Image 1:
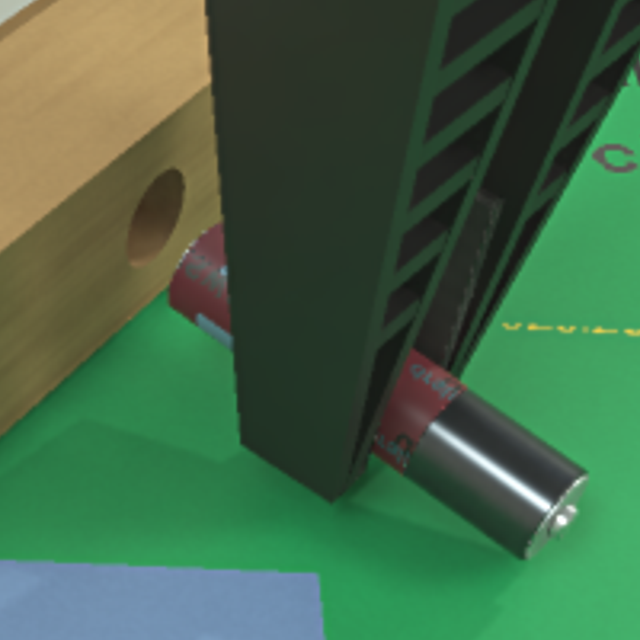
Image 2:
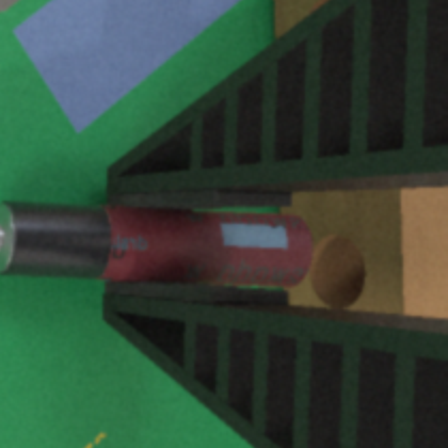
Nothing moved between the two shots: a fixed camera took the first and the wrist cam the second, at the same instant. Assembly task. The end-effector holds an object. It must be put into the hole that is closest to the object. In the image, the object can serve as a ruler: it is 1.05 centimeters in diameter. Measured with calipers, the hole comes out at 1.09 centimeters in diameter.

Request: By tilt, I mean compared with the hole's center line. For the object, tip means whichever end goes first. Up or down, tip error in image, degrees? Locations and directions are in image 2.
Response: Down 6°
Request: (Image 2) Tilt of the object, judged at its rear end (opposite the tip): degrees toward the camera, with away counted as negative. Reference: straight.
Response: -9°
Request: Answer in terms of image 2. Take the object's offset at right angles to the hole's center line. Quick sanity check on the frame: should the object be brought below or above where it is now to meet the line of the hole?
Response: Below
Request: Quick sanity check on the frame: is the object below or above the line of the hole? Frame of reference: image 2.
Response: Above
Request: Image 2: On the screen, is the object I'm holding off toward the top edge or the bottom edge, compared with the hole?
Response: top
